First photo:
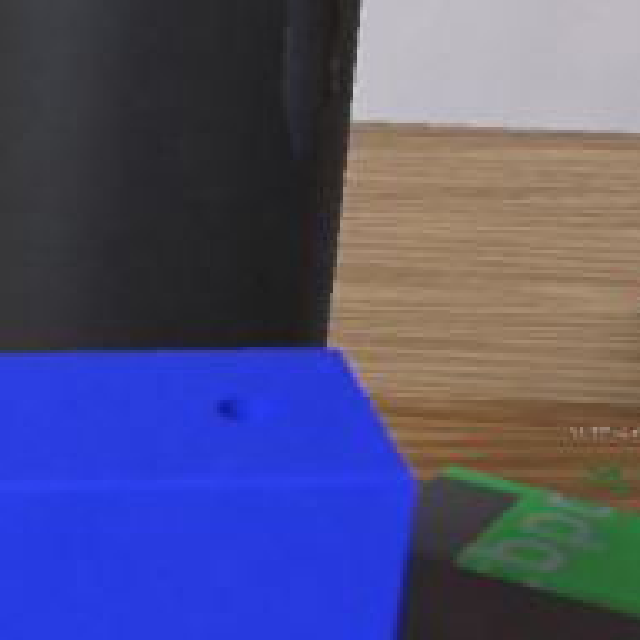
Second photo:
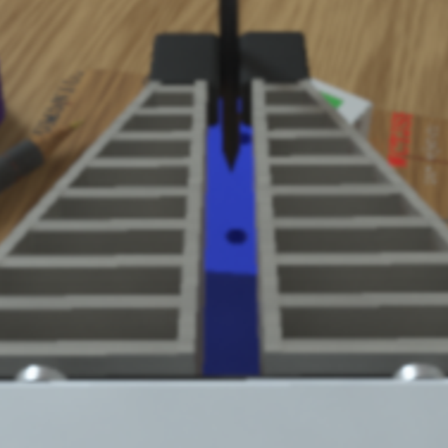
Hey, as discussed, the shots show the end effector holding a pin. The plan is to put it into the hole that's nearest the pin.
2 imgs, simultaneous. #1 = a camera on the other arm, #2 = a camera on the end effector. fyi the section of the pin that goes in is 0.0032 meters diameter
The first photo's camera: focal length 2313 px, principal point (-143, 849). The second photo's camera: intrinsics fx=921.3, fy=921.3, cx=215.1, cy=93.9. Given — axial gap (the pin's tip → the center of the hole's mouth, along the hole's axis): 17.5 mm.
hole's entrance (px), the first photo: (246, 409)
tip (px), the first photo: (302, 166)
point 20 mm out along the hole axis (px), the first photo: (274, 122)
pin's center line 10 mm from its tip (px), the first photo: (314, 11)
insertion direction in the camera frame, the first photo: [0.00, 0.83, 0.56]
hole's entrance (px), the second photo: (236, 236)
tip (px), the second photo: (231, 171)
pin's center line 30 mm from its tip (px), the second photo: (228, 20)
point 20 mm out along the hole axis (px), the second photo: (240, 154)
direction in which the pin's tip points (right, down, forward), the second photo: [0.02, 0.82, 0.57]
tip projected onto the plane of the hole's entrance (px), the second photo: (228, 243)
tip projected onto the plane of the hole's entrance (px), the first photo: (276, 417)
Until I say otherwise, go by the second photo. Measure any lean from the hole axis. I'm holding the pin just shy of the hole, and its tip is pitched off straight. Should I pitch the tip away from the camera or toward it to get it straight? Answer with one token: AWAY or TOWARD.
AWAY
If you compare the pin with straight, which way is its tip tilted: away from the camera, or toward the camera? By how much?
Toward the camera, 3 degrees
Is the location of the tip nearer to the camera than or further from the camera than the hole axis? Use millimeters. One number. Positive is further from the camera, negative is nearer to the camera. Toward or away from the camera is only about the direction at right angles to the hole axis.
-2
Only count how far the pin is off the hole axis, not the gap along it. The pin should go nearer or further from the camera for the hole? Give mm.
Further, 2 mm.
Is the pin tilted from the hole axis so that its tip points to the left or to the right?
right
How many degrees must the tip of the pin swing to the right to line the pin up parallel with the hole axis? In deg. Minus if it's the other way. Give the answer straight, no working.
-3
